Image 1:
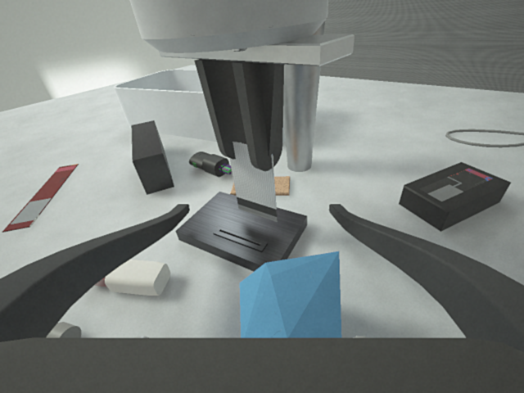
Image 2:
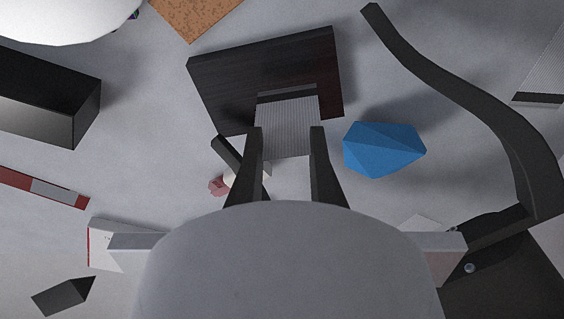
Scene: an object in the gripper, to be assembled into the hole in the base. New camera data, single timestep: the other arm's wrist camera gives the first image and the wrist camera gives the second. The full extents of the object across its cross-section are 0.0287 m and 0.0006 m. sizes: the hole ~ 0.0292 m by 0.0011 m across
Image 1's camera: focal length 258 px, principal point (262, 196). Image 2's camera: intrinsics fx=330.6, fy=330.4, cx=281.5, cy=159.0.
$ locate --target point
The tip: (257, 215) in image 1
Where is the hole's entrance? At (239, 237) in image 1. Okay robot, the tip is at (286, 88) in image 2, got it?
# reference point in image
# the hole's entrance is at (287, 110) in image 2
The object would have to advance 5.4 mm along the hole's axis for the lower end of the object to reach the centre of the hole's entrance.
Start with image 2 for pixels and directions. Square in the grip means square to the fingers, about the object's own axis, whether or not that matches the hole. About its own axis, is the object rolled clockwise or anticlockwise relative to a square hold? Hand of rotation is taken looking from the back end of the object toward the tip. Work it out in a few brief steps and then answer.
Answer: Across its tip, its midline runs from (259, 92) to (314, 83)
Square in the fingers, that would run from (258, 88) to (315, 87)
So it's rolled about 10° anticlockwise
Final answer: anticlockwise
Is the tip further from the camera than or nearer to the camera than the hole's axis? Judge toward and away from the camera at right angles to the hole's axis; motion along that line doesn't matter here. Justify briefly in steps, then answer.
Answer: Image 2: tip at (286, 88), hole at (287, 110)
Image 1: tip at (257, 215), hole at (239, 237)
Let g be the gap along the axis, d the offset away from image 2's camera, and s the offset to the right in image 2
s ≈ -0.4 mm
In image 2 it looks -10.8 mm out along the axis: 0.59 g + 0.81 d = -10.8
In image 1 it looks 11.2 mm out along the axis: 0.71 g - 0.41 d - 0.57 s = 11.2
Solving: g = 5.5 mm, d = -17.3 mm
Final answer: nearer
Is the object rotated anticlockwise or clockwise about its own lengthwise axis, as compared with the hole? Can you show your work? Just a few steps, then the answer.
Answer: Across its tip, its midline runs from (259, 92) to (314, 83)
Matched to the hole, that would run from (259, 93) to (314, 82)
So it's rolled about 2° clockwise
Final answer: clockwise
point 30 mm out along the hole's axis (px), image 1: (231, 197)
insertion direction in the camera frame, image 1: [0.09, 0.80, 0.59]
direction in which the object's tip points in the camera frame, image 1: [0.09, 0.80, 0.59]
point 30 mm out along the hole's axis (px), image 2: (287, 149)
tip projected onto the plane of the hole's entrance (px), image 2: (286, 82)
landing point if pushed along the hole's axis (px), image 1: (258, 221)
